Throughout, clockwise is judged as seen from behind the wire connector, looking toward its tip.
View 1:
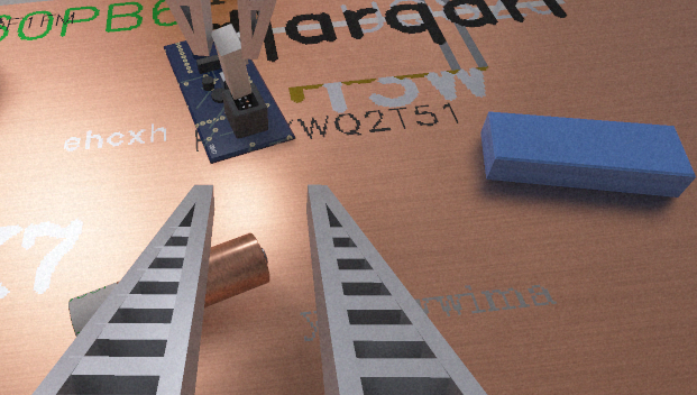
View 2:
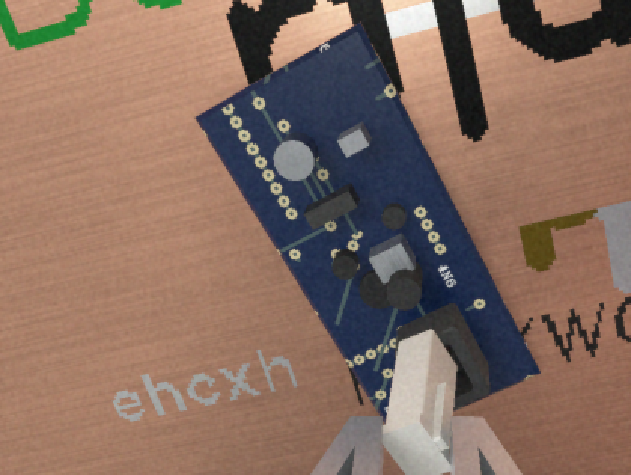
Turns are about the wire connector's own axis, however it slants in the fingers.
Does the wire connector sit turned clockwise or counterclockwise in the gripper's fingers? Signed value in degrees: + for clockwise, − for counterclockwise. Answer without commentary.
-29.0
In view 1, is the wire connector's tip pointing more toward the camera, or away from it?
away
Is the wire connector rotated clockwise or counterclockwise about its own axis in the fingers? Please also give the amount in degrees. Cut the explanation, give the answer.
counterclockwise, 29.0°
